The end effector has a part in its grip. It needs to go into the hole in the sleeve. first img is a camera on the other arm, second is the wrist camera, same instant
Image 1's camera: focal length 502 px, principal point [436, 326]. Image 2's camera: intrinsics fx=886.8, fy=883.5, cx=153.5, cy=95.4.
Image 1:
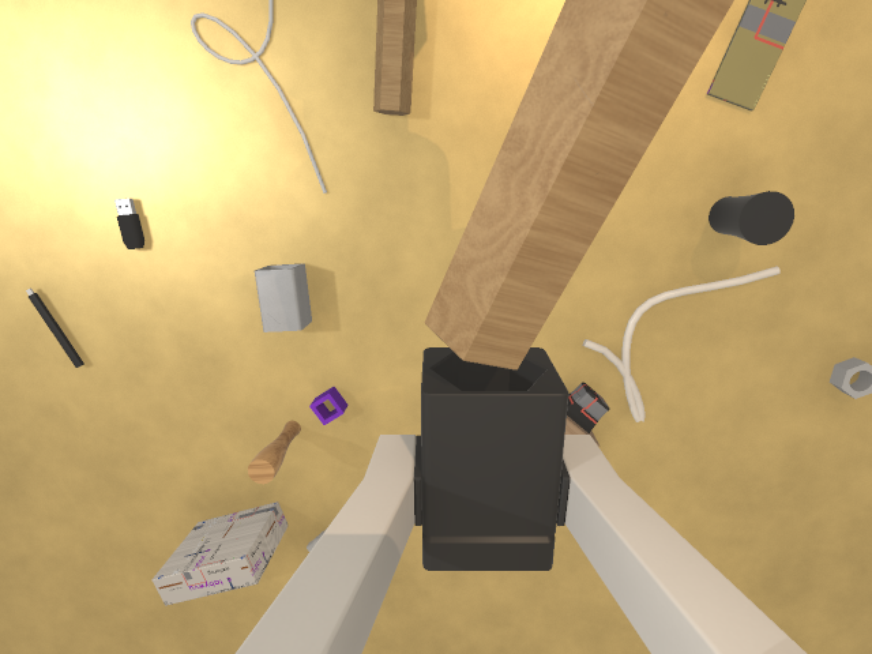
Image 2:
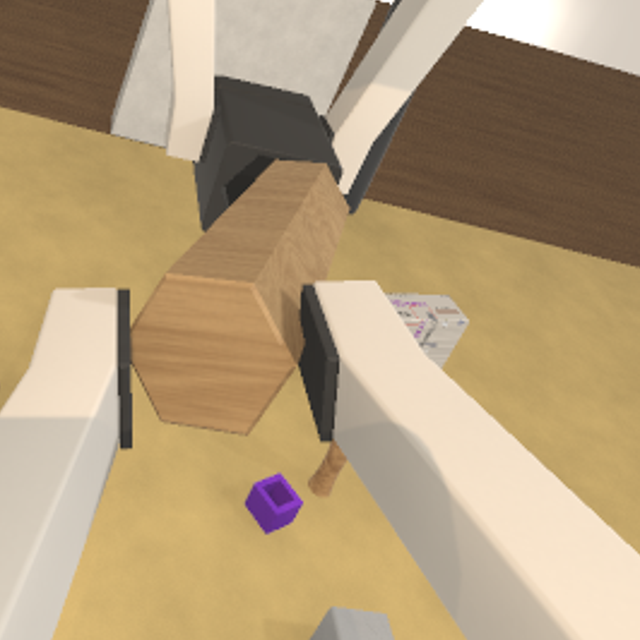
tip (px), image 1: [475, 335]
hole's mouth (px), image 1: [489, 368]
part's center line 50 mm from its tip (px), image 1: [585, 120]
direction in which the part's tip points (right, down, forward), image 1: [-0.36, 0.79, 0.50]
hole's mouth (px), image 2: [271, 200]
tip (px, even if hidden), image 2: [299, 203]
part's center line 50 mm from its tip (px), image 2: [269, 251]
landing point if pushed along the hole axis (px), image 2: [292, 183]
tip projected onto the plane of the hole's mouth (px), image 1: [474, 378]
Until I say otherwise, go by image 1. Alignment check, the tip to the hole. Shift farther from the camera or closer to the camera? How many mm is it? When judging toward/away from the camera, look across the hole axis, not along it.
farther, 7 mm
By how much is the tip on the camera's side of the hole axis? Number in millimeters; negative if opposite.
7
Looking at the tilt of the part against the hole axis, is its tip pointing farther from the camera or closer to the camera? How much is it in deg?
farther, 11.2°
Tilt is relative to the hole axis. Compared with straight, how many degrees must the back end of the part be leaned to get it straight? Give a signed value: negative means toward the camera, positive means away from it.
+11.2°
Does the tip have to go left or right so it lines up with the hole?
right
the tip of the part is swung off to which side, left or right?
left
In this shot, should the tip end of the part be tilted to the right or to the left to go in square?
It should be tilted to the right.
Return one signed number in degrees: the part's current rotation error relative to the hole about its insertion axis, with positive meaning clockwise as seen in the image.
-14.9
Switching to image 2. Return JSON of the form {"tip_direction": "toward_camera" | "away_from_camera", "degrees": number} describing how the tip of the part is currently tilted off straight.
{"tip_direction": "away_from_camera", "degrees": 22.4}
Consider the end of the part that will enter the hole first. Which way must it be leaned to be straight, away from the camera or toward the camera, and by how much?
Toward the camera, 22.4°
